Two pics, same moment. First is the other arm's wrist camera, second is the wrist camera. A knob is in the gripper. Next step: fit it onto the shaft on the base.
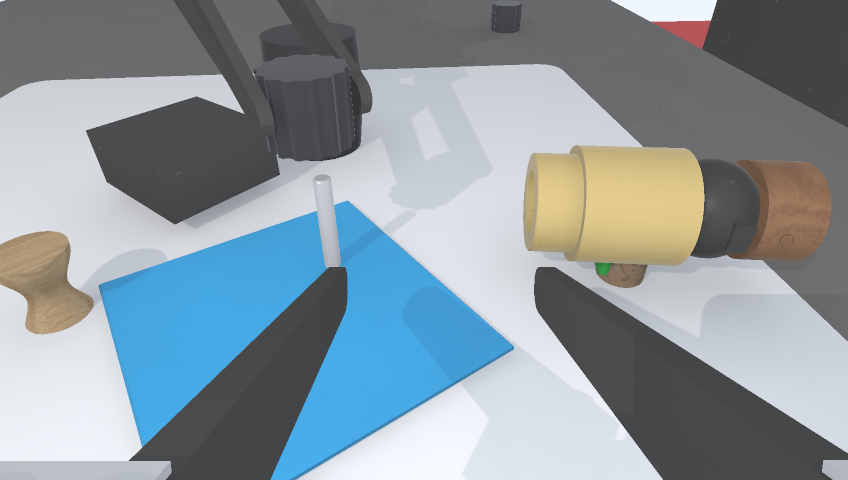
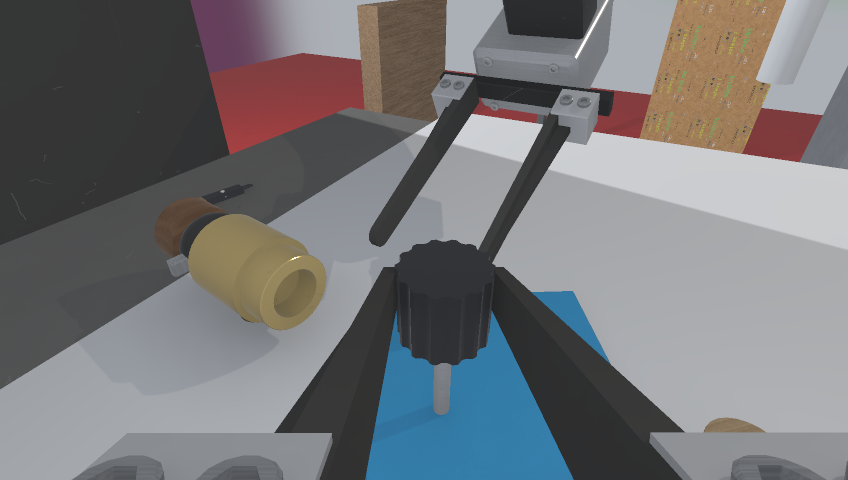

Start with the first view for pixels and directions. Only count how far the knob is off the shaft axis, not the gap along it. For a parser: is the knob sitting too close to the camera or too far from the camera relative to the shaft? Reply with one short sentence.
It is too far from the camera.

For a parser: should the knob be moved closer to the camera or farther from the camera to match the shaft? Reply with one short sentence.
It should be moved closer to the camera.

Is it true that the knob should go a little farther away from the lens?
No

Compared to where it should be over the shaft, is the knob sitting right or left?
left
